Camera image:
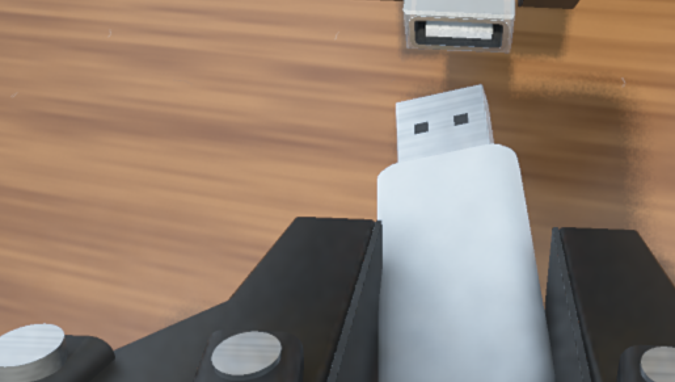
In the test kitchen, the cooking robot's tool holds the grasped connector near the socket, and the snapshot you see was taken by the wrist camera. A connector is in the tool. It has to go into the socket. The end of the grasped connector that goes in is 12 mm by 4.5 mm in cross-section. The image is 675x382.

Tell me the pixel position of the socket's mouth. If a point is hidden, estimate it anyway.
(458, 34)
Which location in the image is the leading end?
(442, 103)
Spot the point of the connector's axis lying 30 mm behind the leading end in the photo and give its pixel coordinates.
(460, 301)
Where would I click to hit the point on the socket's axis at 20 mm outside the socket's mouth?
(451, 152)
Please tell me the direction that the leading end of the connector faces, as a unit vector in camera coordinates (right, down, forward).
[-0.10, -0.77, 0.63]
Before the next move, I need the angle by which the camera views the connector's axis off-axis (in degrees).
46°
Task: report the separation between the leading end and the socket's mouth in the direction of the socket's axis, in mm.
11.5 mm
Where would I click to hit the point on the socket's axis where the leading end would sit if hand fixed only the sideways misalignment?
(454, 98)
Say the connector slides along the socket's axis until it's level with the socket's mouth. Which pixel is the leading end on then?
(447, 39)
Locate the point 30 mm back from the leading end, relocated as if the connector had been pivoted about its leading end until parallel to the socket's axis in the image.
(427, 318)
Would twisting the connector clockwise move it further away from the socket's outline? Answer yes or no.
No
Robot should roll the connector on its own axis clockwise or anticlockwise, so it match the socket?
clockwise
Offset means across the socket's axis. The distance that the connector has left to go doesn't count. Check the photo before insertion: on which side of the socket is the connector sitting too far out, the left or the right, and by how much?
The left, 1.6 mm
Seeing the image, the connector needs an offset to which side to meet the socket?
The right
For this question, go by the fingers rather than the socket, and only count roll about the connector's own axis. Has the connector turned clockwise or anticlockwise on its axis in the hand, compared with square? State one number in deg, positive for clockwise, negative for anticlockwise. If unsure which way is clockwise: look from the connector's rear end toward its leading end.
-14
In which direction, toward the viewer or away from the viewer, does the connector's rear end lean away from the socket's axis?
Toward
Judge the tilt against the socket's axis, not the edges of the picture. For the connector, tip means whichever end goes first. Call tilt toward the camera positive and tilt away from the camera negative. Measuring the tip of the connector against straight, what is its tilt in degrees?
-9°
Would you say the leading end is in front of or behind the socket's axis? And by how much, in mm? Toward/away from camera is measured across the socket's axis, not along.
Behind, 1.4 mm
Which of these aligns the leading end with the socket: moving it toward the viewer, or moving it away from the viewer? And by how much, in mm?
Toward, 1.4 mm
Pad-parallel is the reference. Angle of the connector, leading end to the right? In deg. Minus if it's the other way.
-7
